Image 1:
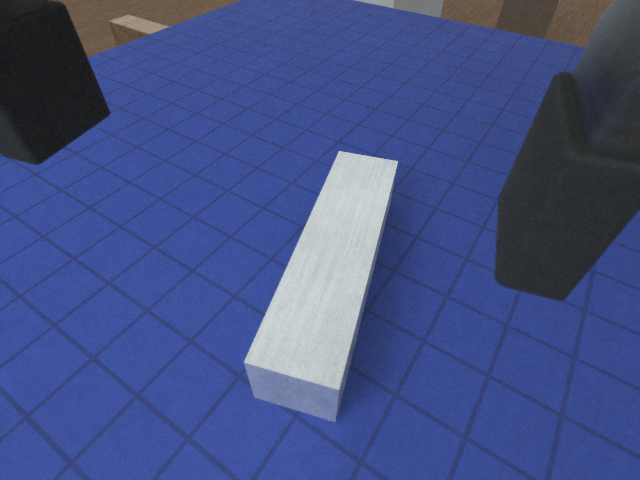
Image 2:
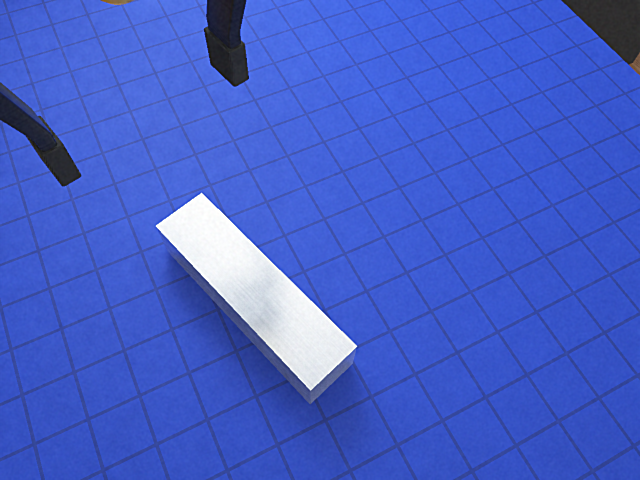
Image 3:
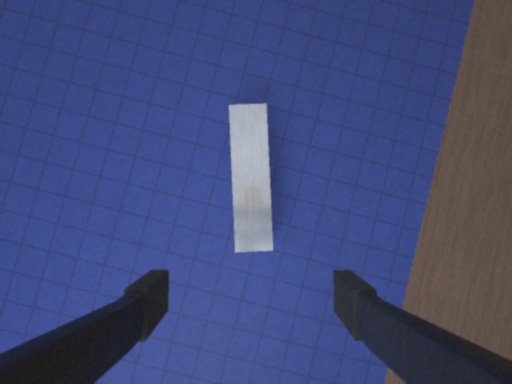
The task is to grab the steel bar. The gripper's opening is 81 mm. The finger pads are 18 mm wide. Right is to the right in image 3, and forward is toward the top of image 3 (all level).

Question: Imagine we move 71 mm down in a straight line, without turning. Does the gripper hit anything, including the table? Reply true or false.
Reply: false
